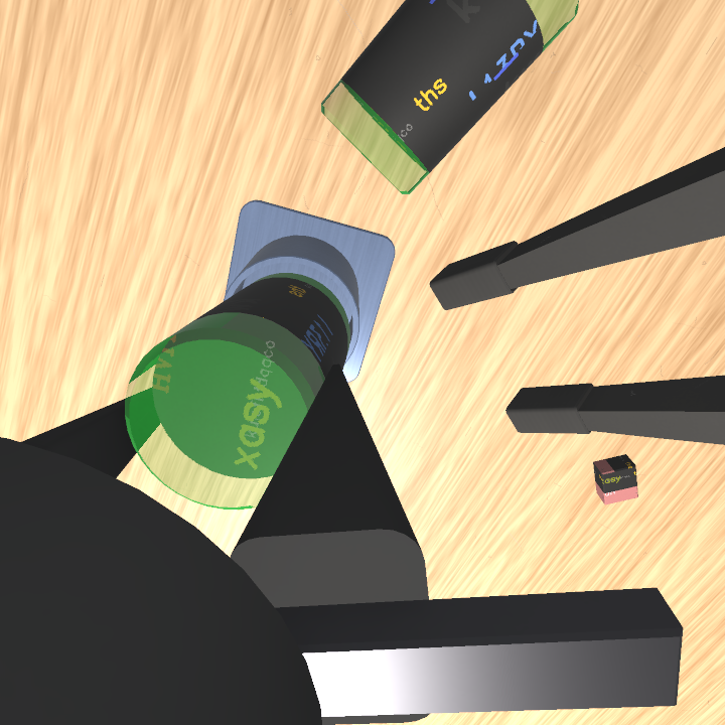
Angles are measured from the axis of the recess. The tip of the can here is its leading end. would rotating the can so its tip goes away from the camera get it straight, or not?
no
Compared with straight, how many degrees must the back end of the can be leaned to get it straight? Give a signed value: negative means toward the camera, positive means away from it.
+3°
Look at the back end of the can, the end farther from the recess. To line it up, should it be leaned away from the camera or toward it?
Away
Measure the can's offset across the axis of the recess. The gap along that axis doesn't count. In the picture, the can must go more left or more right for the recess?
More left
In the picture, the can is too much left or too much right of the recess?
Too much right
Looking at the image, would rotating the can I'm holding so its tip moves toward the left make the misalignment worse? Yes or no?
No
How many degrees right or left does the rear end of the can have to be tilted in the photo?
6° right.
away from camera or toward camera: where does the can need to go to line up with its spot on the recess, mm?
toward camera, 1.7 mm
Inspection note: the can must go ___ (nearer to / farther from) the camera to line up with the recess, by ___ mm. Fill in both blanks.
Nearer to, 1.7 mm
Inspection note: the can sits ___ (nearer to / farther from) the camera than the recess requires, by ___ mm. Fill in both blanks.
Farther from, 1.7 mm
